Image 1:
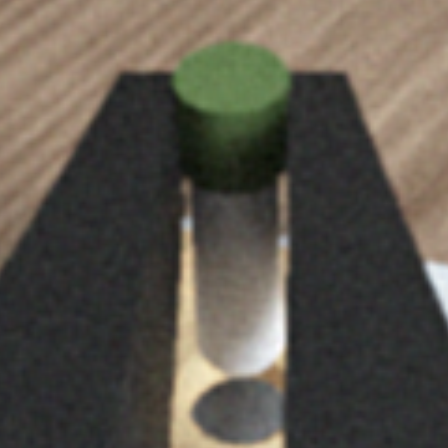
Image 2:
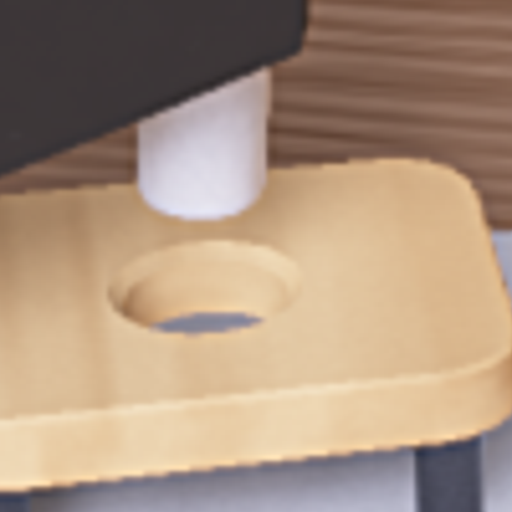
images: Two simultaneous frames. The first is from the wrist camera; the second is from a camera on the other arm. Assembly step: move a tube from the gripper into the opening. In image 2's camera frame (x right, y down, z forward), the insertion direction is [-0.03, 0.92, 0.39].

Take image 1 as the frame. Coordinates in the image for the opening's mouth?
(240, 391)
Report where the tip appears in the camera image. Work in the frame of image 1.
(239, 345)
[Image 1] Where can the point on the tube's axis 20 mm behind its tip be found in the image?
(235, 202)
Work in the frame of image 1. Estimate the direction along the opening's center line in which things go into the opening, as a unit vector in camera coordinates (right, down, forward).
[-0.01, 0.82, 0.57]
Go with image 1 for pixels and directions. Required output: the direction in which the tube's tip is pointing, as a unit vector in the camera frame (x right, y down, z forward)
[0.00, 0.86, 0.51]
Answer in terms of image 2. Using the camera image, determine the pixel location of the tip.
(200, 193)
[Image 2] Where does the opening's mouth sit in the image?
(205, 286)
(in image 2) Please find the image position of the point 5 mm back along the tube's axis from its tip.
(202, 130)
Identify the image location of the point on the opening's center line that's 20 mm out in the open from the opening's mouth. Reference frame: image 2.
(192, 38)
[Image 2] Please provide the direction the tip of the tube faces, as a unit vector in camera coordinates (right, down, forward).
[-0.09, 0.93, 0.35]
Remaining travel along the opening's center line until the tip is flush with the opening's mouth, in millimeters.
7.6 mm
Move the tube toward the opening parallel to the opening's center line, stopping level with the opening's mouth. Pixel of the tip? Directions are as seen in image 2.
(205, 286)
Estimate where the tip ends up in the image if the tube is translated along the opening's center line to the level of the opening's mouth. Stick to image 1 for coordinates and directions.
(240, 391)
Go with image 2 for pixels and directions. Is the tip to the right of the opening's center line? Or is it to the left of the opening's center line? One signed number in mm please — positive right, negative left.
0.0
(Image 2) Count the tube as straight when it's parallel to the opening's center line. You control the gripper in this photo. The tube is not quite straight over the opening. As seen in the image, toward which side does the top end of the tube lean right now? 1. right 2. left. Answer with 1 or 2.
1
